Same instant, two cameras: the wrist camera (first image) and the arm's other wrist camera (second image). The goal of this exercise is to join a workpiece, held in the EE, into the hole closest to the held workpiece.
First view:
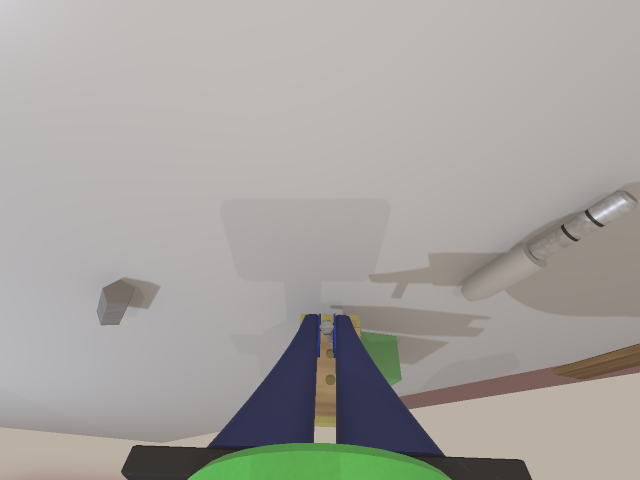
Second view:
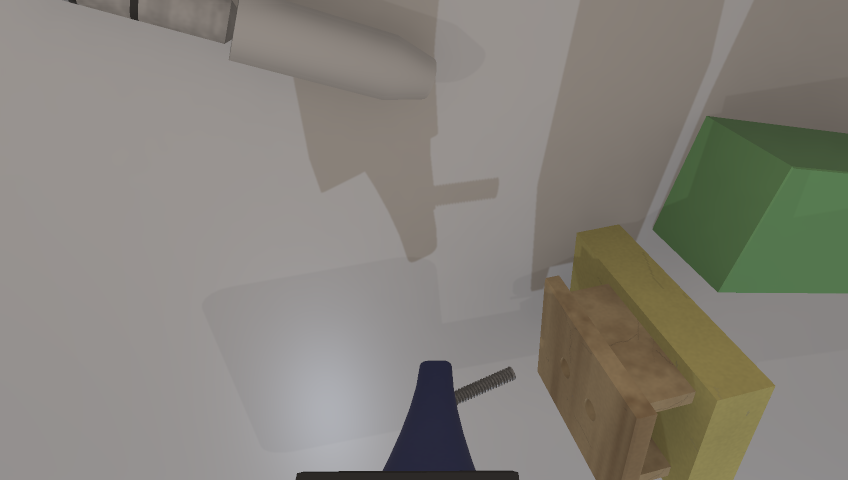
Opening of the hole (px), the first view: [330, 353]
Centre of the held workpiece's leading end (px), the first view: [332, 341]
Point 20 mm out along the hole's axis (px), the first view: [331, 336]
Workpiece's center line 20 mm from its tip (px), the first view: [326, 327]
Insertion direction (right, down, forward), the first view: [0.01, 0.63, 0.78]
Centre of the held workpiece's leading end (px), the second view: [512, 372]
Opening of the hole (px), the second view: [565, 368]
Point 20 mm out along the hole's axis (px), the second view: [472, 389]
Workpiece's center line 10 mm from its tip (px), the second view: [468, 392]
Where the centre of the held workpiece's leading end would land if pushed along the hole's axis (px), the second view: [562, 361]
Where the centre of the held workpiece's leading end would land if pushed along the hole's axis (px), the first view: [331, 350]

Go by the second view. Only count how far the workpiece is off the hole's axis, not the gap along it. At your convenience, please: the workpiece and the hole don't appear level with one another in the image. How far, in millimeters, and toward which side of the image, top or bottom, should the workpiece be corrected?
Toward the bottom, 1.5 mm

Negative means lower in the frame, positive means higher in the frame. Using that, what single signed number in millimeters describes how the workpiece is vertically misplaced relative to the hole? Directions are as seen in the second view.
+1.5 mm

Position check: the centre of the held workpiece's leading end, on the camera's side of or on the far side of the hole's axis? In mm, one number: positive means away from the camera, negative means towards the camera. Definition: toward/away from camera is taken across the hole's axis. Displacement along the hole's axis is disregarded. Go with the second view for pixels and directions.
0.6

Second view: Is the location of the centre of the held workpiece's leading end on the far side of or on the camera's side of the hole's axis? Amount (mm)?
Far side, 0.6 mm

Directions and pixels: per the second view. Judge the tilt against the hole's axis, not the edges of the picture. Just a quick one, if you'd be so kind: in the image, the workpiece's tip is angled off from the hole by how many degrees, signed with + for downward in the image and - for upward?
-10°

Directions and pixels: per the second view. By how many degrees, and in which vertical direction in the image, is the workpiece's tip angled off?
10° up
